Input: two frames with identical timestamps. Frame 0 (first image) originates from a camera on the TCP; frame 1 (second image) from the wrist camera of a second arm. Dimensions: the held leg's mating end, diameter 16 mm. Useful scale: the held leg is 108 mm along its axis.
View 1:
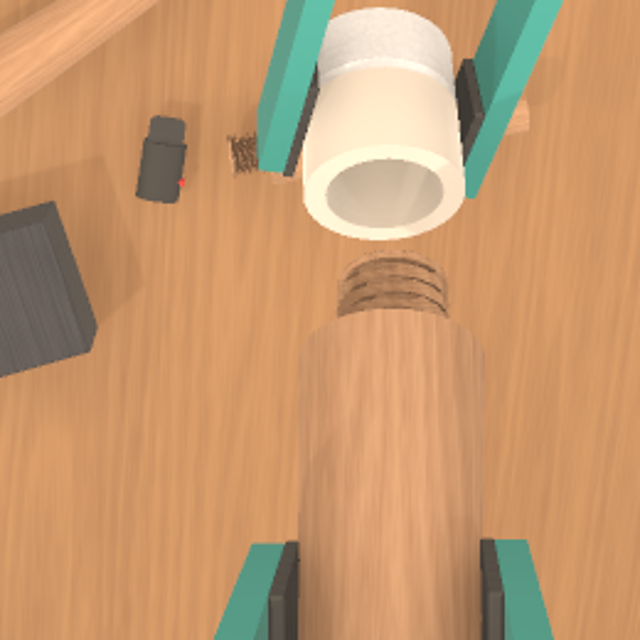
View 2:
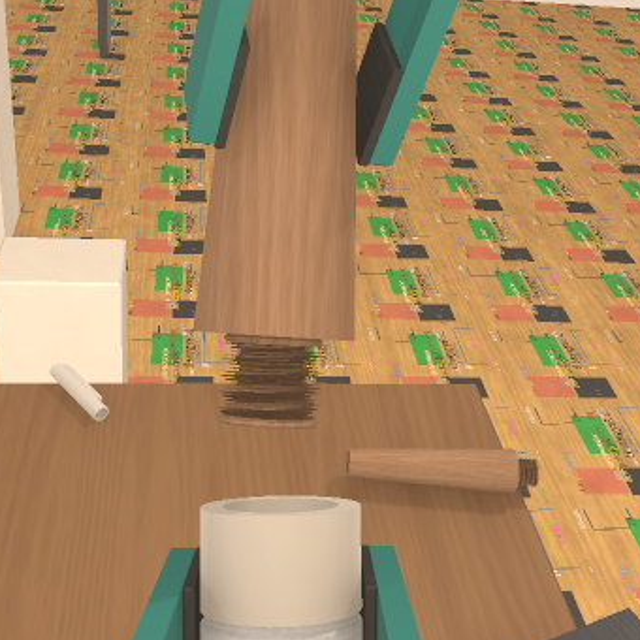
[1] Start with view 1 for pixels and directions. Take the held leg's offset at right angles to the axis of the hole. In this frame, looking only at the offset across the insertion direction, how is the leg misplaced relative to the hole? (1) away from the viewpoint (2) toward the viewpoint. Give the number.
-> 1
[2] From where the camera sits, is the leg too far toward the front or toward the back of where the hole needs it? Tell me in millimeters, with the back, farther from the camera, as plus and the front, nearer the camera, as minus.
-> +4.8 mm
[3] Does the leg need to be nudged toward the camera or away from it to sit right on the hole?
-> Toward it
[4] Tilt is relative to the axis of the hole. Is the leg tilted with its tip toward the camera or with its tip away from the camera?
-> It's tilted 4° with its tip away from the camera.
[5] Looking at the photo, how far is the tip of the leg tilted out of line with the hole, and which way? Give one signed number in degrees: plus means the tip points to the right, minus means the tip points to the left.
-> 3°
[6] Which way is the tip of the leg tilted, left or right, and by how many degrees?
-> Right, 3 degrees
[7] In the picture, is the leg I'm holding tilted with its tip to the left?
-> No
